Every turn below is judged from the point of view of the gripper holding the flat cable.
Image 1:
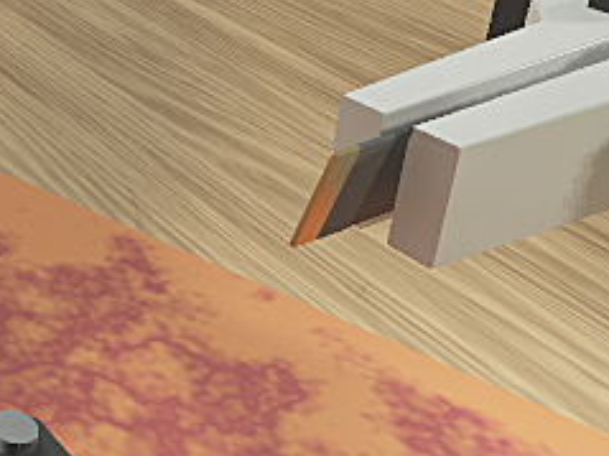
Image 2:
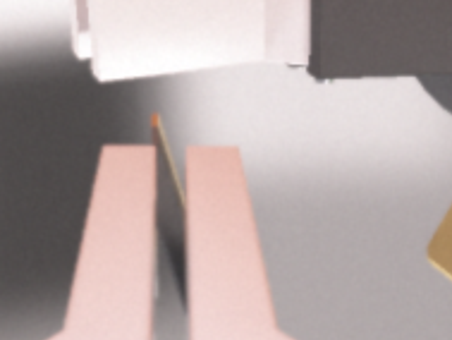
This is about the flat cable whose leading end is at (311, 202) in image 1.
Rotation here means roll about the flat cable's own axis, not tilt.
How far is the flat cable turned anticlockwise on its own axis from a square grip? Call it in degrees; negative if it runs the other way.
15
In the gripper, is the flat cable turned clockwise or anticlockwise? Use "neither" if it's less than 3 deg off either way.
Anticlockwise
